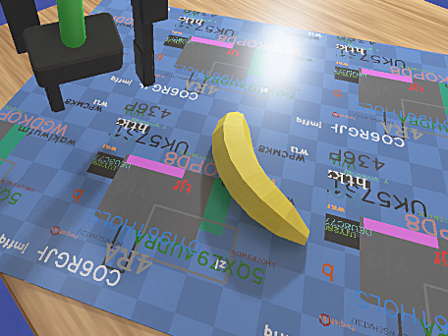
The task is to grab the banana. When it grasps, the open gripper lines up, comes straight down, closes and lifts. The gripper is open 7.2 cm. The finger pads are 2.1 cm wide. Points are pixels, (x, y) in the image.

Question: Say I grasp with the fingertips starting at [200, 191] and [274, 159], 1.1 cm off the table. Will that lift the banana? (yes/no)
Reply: yes
